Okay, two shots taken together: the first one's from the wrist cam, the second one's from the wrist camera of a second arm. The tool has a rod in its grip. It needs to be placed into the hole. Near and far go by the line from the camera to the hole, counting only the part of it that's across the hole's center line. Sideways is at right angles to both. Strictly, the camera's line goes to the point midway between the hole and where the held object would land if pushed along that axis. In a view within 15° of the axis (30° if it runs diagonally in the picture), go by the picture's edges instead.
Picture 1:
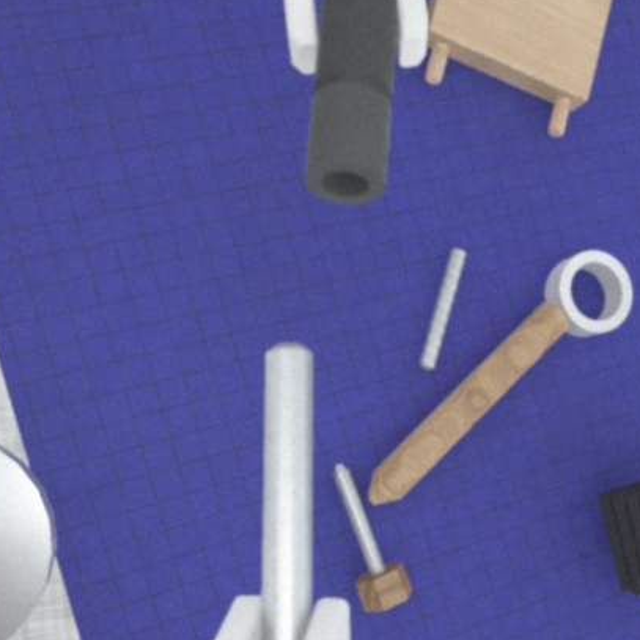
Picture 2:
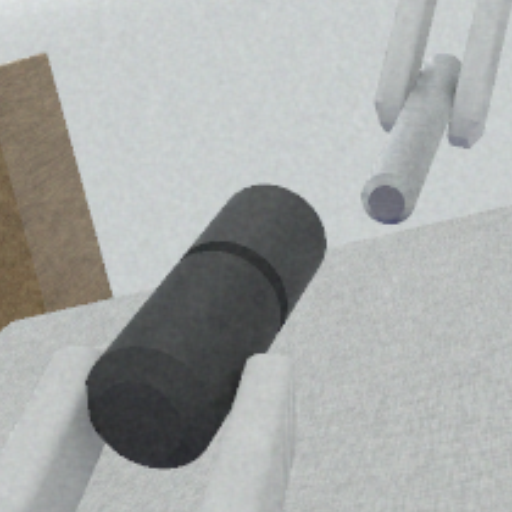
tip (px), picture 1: x=289, y=347
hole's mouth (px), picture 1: x=345, y=184
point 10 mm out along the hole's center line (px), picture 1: x=338, y=262
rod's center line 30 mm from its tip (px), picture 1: x=286, y=612
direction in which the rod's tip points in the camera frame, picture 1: [-0.03, -0.97, 0.23]
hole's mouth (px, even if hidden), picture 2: x=272, y=235
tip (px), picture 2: x=386, y=202
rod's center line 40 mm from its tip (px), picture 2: x=442, y=77
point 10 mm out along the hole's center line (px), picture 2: x=307, y=186
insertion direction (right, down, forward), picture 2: [-0.24, 0.31, -0.92]
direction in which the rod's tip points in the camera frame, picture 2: [-0.17, 0.27, -0.95]
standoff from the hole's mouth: 18.7 mm
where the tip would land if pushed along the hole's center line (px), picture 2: x=331, y=297
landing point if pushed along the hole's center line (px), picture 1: x=303, y=202
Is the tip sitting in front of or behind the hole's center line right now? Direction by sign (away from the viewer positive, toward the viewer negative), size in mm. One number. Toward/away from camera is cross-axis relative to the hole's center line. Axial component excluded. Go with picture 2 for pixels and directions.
1.9
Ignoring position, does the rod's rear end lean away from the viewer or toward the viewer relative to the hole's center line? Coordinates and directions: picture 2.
away
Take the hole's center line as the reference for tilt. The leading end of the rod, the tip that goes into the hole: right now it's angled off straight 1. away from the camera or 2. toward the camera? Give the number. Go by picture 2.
2
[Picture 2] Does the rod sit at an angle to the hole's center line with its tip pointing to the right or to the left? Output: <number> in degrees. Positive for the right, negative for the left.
2.3
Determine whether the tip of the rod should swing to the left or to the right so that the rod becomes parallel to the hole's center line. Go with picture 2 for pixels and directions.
left
